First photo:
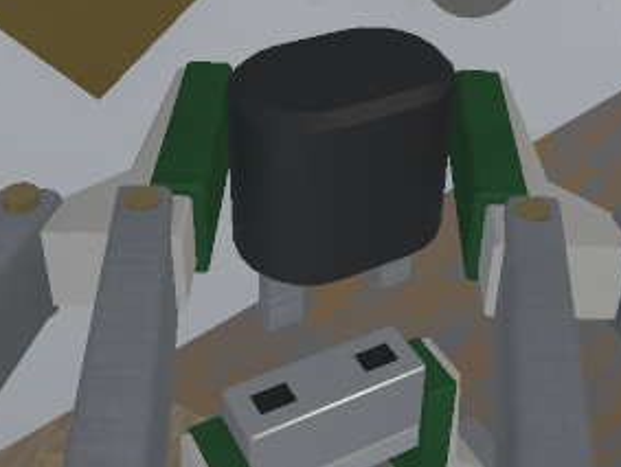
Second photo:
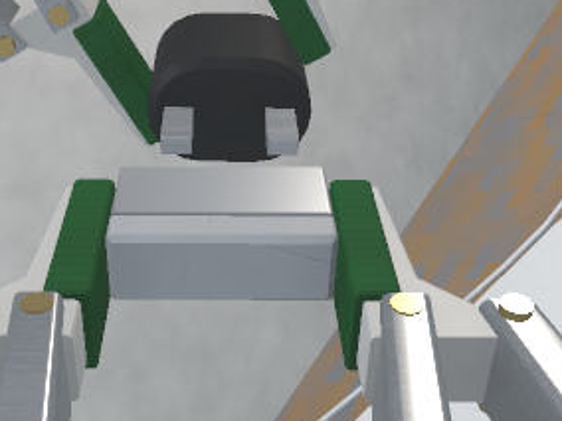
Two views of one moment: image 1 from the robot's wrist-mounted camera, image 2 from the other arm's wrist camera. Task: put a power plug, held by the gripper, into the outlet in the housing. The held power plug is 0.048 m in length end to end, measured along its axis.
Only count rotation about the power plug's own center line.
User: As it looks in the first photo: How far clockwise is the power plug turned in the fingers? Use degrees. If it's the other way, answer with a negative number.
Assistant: -30

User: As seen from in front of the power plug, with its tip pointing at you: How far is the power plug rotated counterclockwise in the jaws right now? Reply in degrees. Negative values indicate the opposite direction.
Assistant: -30

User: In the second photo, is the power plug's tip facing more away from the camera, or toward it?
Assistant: toward

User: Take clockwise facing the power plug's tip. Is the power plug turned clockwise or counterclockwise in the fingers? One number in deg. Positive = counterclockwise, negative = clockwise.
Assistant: -30

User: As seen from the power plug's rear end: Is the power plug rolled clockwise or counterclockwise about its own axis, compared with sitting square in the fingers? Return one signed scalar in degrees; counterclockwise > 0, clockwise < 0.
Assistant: 30
